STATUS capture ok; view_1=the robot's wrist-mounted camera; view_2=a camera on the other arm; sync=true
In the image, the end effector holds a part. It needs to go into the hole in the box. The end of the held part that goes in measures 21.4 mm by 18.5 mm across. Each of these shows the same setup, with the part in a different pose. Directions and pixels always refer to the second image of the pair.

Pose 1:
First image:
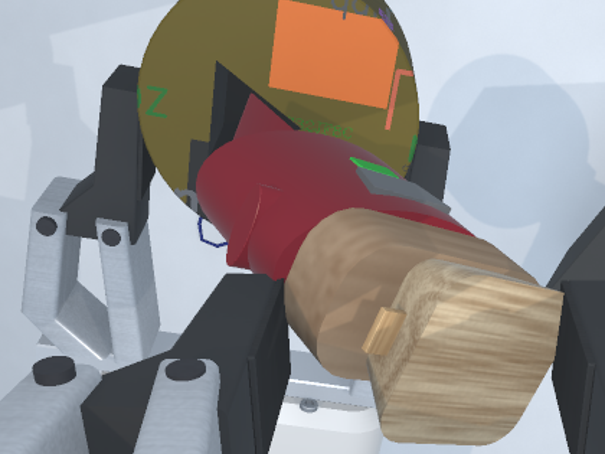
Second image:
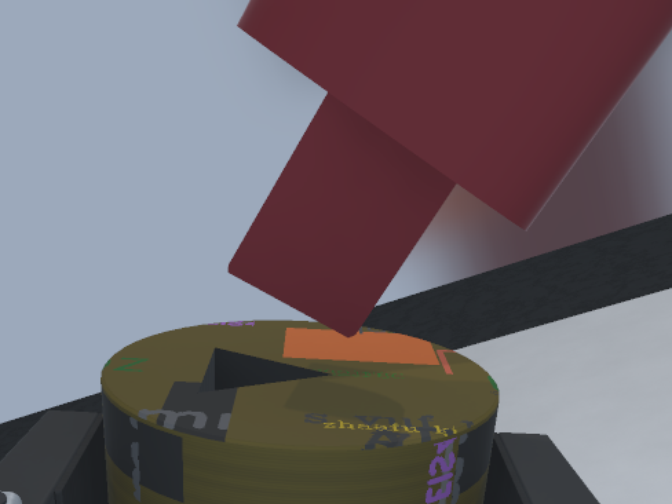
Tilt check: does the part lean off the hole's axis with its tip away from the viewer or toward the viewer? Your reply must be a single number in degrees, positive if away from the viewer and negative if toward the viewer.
2
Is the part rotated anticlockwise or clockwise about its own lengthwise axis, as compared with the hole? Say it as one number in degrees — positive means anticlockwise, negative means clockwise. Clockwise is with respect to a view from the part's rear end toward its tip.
-16
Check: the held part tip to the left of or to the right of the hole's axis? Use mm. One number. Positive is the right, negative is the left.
4.8
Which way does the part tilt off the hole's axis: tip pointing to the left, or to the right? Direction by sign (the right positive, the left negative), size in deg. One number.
-29
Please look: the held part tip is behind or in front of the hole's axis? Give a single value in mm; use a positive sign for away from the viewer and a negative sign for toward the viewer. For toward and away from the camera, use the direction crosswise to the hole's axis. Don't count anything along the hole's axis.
-1.8
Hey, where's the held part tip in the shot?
(283, 291)

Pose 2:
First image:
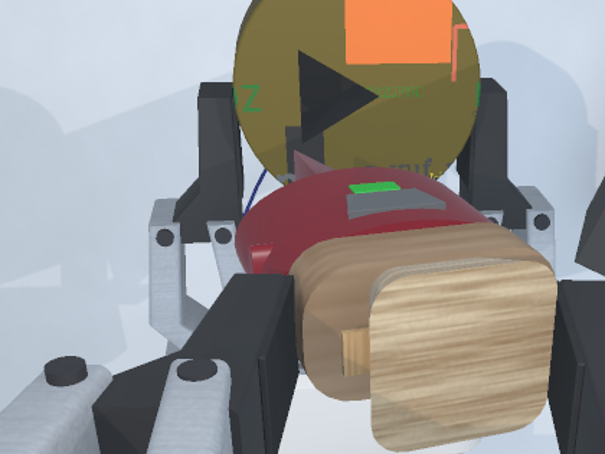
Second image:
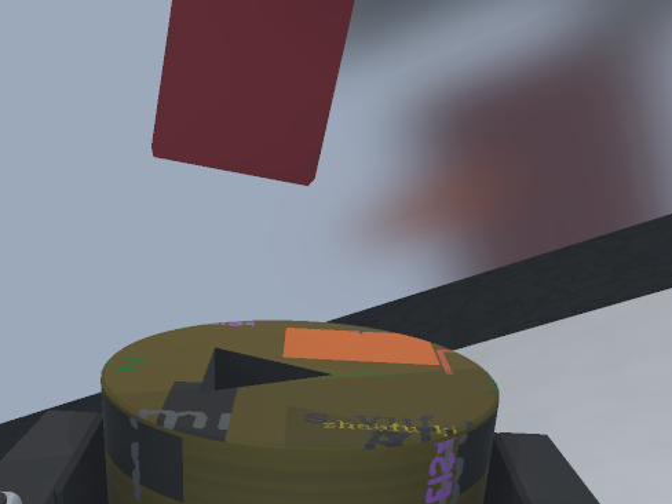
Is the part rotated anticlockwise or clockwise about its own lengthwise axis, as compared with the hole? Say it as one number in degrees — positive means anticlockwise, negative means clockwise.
0
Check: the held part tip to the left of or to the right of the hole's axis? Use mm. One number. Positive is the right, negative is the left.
-4.9
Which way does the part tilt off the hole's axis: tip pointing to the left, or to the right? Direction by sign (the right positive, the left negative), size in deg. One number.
-10
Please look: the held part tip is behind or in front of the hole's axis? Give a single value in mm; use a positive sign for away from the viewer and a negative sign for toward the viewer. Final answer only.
-14.2
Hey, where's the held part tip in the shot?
(215, 162)

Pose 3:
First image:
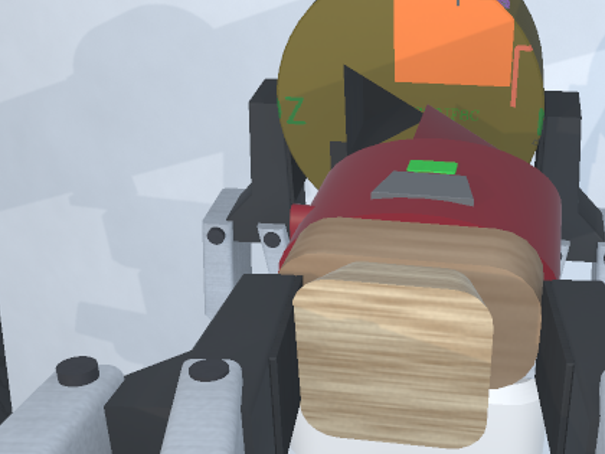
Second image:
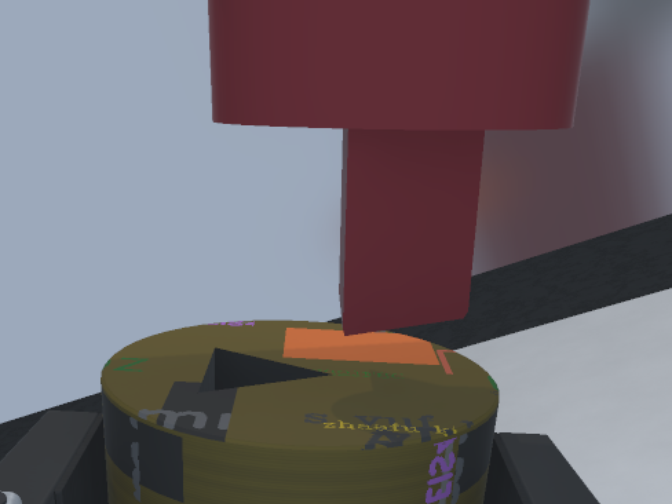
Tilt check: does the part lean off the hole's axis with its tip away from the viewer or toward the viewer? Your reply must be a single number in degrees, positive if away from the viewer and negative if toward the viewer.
0
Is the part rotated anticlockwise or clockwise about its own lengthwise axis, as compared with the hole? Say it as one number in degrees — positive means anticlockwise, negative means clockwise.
0
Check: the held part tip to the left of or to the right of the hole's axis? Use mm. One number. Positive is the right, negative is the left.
19.6
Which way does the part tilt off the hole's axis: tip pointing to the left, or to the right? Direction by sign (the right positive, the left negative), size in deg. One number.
2
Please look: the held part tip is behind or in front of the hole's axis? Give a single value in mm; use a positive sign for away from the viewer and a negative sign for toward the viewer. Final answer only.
-3.5
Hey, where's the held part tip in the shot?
(382, 317)

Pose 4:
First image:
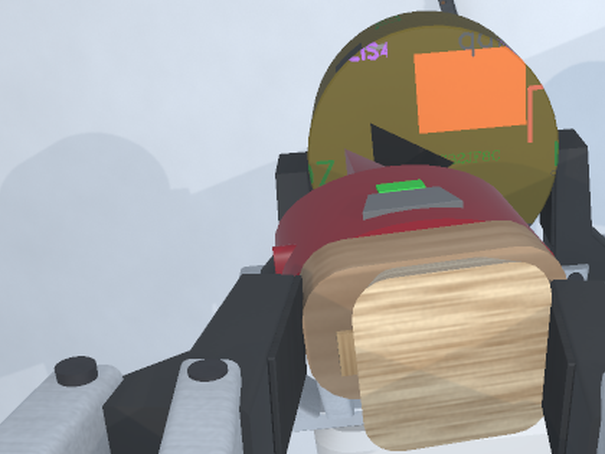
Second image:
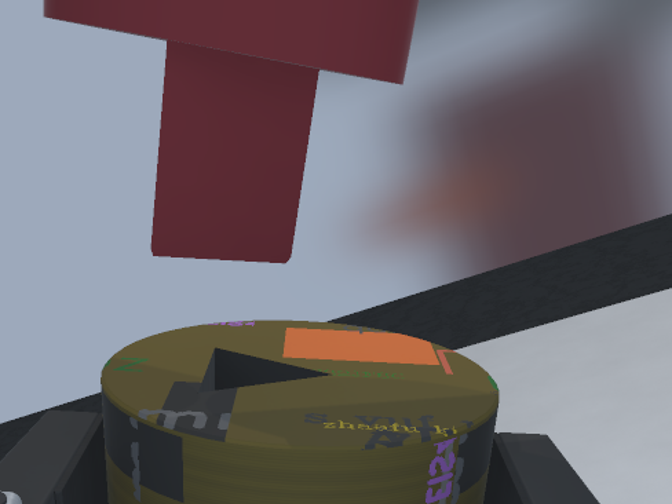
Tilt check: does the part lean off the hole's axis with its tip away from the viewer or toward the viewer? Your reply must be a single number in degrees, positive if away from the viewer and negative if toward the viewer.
1
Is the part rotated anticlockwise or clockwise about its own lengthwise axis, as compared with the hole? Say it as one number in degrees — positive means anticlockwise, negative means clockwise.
0
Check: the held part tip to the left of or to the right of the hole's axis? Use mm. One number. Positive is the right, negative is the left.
-6.6
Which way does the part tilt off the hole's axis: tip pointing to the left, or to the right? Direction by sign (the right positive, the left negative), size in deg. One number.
-6
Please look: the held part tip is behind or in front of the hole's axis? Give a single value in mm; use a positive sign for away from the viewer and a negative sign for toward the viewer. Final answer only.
0.8
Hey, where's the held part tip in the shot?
(205, 249)

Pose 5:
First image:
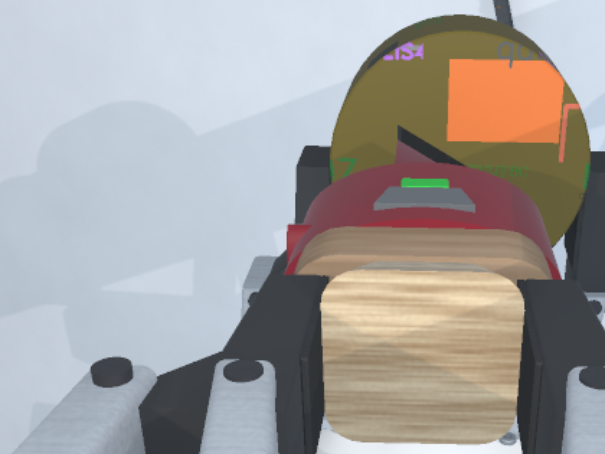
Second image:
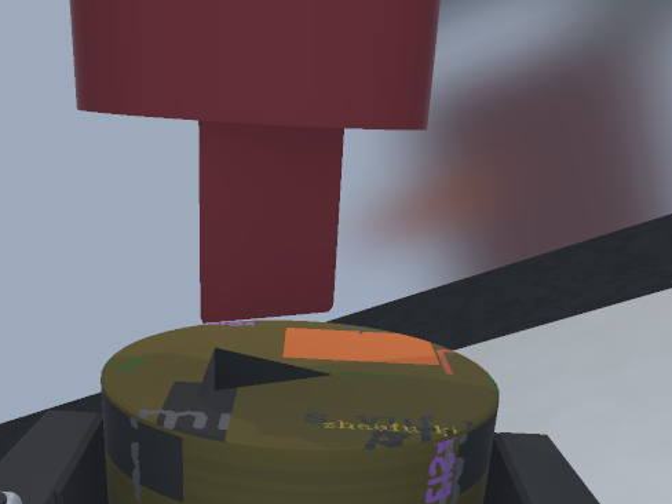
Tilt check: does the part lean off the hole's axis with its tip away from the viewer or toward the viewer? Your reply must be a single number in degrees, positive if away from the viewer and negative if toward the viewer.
0
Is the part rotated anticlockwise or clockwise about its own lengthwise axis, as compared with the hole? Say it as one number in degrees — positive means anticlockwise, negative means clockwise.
0
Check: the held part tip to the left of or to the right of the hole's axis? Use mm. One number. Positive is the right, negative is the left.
0.0
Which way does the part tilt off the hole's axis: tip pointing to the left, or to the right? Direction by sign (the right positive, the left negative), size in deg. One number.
0
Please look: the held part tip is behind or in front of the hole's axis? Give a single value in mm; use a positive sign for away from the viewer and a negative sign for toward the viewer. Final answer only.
0.0
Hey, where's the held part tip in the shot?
(250, 307)
